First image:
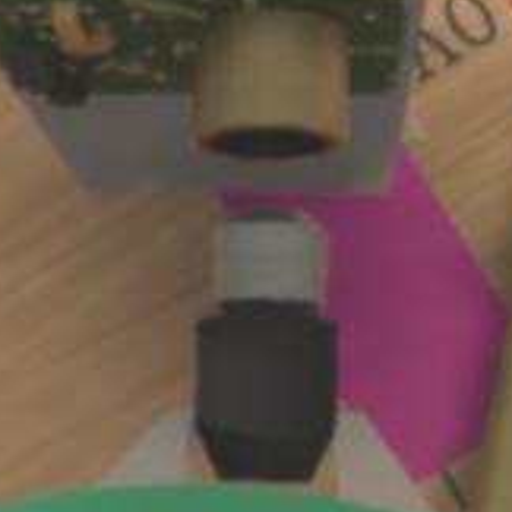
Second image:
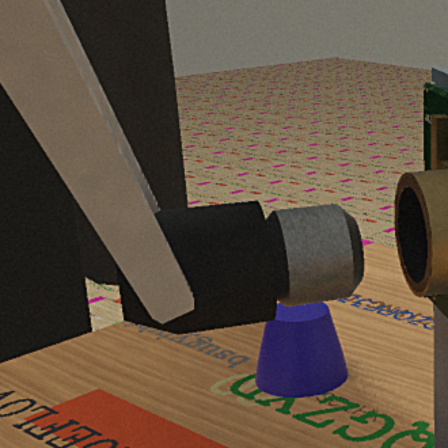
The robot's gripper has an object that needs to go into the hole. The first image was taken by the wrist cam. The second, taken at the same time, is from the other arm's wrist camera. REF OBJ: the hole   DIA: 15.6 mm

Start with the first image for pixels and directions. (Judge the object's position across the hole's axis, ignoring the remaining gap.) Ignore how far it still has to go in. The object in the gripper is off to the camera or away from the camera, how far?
Away from the camera, 1.4 mm.
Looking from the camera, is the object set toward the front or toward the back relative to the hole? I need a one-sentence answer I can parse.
It is set toward the back.
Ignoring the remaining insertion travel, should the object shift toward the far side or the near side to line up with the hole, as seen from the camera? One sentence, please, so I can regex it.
It should shift toward the near side.
